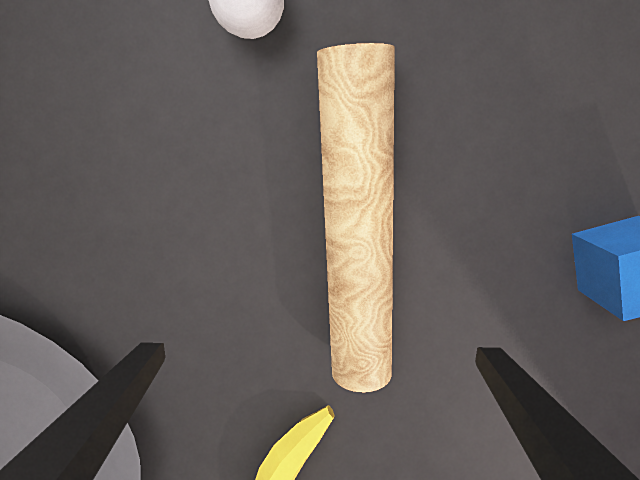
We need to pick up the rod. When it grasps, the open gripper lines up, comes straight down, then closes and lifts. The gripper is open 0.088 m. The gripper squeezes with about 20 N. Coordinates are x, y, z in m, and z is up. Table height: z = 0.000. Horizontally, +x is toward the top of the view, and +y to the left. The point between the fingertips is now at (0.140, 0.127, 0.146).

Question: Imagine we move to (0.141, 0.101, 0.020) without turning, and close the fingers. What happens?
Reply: It's held firmly, and lifts cleanly.

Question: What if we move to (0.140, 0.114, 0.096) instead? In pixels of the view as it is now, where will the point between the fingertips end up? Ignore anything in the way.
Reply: (351, 281)

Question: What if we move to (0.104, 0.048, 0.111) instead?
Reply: (519, 380)

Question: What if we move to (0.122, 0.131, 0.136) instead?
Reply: (306, 382)
